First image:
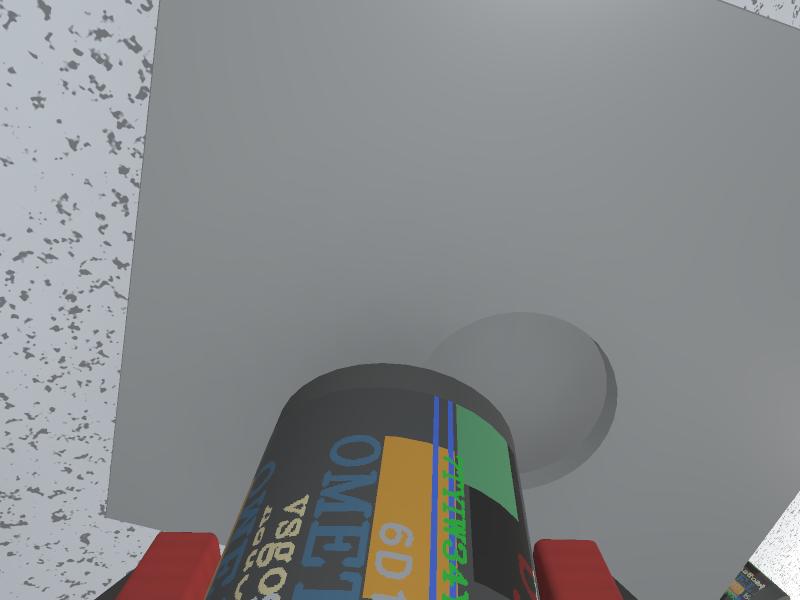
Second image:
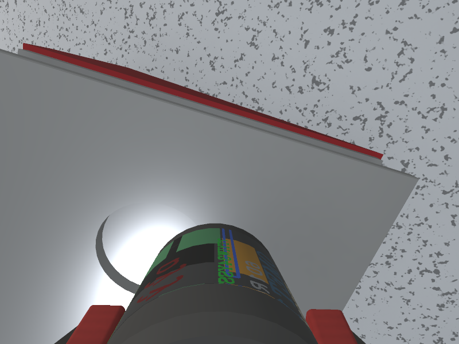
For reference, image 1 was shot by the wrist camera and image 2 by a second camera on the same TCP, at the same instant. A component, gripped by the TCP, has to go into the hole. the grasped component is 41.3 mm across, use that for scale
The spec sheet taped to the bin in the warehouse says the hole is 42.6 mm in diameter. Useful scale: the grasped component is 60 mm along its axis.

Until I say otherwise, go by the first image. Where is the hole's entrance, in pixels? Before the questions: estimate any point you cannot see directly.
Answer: (513, 408)

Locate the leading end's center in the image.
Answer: (394, 444)

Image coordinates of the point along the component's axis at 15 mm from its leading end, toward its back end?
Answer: (385, 525)

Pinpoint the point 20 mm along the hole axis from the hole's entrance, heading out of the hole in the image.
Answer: (540, 475)

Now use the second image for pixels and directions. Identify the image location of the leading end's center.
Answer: (214, 283)

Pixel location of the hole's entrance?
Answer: (152, 253)

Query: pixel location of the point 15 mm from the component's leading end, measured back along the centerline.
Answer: (213, 312)

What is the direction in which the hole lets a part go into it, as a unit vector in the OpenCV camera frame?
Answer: [0.02, -0.32, 0.95]

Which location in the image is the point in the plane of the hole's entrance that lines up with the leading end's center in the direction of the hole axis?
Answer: (216, 256)

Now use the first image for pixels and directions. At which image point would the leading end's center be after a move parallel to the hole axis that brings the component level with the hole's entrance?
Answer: (396, 402)

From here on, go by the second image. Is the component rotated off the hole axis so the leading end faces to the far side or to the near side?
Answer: Far side

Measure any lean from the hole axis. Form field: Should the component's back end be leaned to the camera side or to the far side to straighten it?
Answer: The back end should be leaned 14.7° to the far side.

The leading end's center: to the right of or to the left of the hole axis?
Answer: Right

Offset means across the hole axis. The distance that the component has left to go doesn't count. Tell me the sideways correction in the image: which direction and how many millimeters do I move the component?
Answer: Left, 24 mm

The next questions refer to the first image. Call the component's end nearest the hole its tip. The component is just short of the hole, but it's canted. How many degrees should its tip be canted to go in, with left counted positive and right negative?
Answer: +6.7°

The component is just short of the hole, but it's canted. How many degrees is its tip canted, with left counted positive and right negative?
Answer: -6.7°
